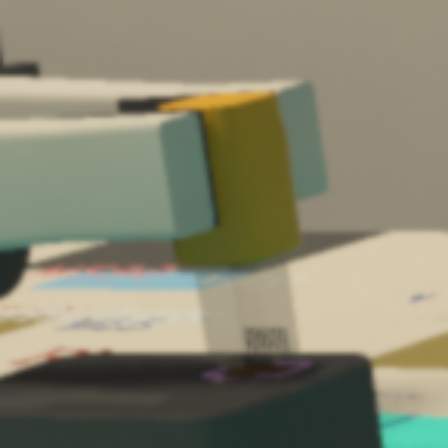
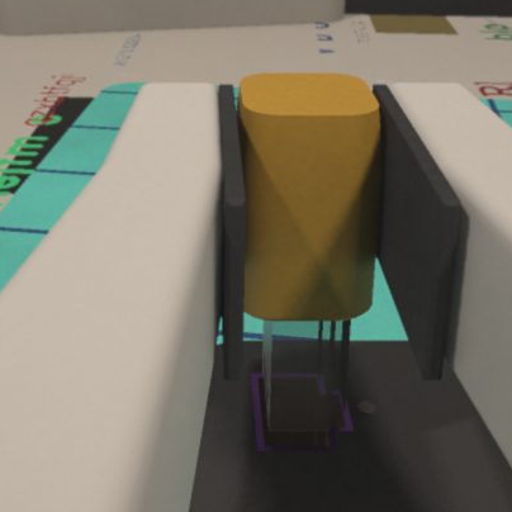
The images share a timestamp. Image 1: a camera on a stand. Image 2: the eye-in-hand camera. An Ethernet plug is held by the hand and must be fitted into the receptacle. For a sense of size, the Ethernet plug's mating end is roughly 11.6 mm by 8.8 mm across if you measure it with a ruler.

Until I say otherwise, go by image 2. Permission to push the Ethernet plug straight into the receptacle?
Yes. It's lined up and straight, so push it straight in.
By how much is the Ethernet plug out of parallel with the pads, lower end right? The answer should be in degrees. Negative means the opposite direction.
0
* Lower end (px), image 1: (254, 359)
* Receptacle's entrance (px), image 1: (257, 370)
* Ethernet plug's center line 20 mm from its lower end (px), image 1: (234, 221)
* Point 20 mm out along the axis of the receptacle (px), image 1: (237, 231)
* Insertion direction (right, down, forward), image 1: [0.12, 0.97, 0.23]
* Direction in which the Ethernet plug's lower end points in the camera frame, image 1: [0.11, 0.97, 0.24]
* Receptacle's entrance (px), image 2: (291, 410)
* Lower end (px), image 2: (294, 400)
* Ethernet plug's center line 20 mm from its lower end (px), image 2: (300, 244)
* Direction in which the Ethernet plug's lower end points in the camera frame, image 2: [0.00, 0.95, 0.32]
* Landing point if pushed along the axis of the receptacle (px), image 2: (293, 411)
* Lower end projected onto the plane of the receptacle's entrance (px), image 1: (256, 370)
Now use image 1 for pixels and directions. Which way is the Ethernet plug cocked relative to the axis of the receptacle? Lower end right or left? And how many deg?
0 deg
